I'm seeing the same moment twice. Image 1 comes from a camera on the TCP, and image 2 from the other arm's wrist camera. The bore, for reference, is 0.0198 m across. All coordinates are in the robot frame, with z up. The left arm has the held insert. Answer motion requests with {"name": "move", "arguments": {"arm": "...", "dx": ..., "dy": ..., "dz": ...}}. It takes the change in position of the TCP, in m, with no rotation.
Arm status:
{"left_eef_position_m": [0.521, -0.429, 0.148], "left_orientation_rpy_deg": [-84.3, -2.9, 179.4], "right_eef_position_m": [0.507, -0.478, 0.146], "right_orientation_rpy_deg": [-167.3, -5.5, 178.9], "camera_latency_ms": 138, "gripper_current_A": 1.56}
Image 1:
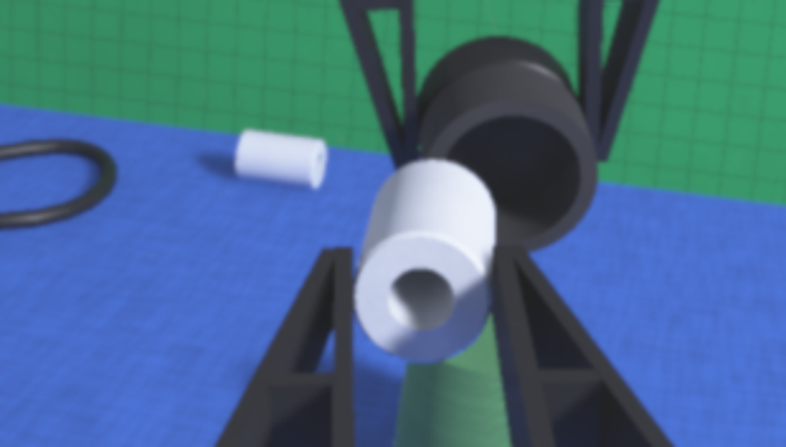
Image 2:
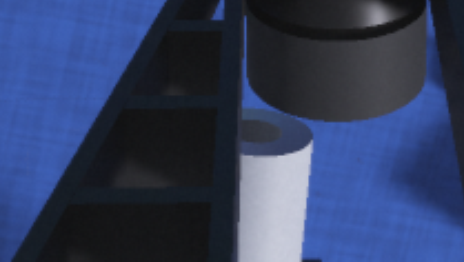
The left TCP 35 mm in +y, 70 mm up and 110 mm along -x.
{"name": "move", "arguments": {"arm": "left", "dx": -0.110, "dy": 0.035, "dz": 0.070}}

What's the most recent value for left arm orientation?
[-84.3, -2.9, 179.4]
